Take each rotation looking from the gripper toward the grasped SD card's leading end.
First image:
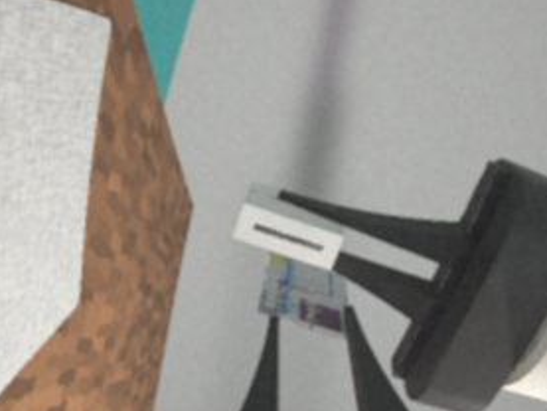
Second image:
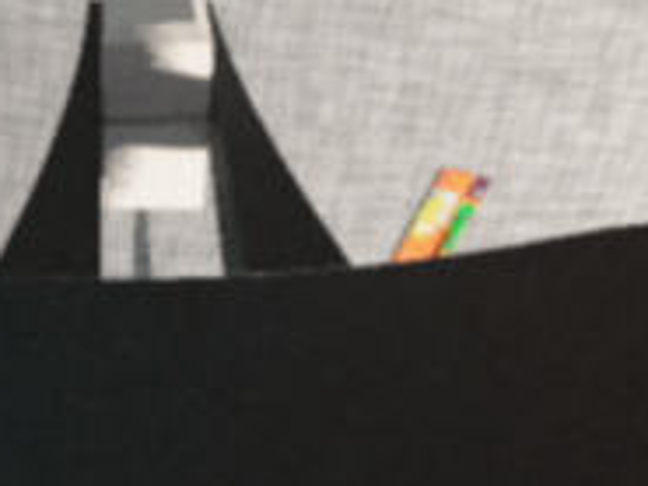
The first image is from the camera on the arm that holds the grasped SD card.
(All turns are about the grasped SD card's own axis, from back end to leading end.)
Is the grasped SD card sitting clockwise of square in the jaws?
yes
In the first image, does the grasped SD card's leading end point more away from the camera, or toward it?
away
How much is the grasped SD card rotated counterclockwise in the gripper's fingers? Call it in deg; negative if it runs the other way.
-21.5
